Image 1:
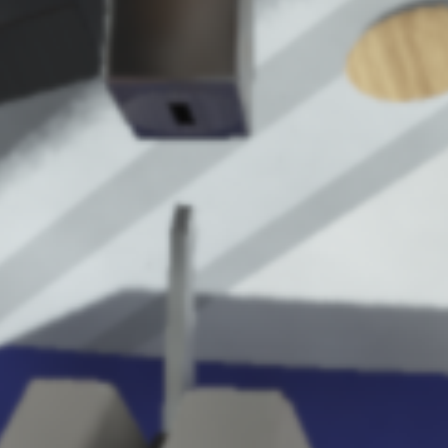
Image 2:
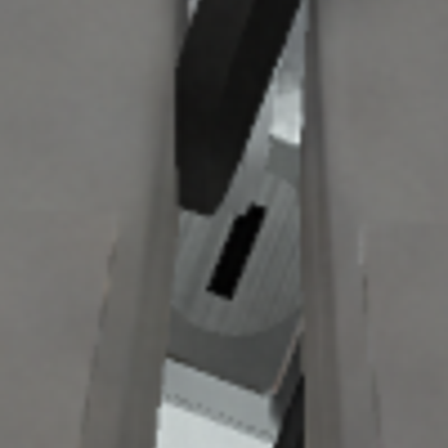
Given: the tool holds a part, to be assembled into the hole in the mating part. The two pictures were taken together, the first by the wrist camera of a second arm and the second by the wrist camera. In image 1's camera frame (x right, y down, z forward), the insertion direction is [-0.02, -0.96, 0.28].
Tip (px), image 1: [185, 205]
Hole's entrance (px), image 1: [182, 113]
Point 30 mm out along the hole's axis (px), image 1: [176, 398]
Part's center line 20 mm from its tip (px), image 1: [180, 392]
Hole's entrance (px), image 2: [237, 249]
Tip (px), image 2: [248, 178]
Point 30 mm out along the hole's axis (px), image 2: [215, 156]
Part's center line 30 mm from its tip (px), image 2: [254, 34]
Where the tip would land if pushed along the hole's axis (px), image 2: [252, 205]
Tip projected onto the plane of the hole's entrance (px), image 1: [187, 124]
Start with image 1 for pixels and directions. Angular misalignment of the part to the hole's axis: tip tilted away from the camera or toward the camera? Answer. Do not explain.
Toward
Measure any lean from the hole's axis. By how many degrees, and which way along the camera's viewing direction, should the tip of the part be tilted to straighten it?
5° away from the camera
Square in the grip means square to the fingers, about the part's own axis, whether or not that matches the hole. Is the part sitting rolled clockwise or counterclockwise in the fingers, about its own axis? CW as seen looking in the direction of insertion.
Clockwise
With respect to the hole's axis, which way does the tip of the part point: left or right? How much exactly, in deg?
Right, 1°
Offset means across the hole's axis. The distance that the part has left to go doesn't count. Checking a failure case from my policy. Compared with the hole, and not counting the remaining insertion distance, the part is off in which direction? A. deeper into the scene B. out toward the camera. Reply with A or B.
A
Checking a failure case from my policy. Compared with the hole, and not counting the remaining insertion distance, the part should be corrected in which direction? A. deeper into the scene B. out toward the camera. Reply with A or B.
B
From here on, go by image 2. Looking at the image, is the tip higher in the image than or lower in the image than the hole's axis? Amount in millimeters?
Higher, 4 mm
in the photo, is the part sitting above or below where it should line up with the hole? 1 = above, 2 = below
1
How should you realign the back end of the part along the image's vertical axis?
Tilt it down
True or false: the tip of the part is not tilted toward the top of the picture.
True
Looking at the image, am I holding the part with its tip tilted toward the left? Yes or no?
Yes
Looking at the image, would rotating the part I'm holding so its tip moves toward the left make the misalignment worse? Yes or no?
Yes
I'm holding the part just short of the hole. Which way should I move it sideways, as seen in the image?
Left.
